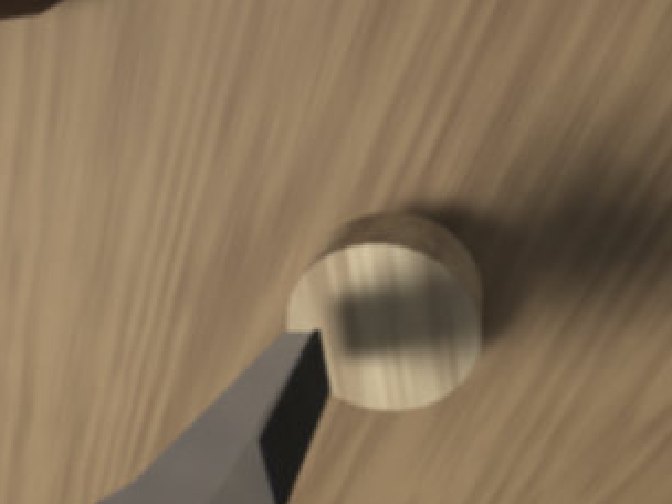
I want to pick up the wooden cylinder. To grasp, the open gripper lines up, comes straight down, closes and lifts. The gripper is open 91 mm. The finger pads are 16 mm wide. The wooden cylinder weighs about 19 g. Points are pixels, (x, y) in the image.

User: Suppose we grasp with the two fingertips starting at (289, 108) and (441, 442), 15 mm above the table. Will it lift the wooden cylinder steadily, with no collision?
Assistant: Yes
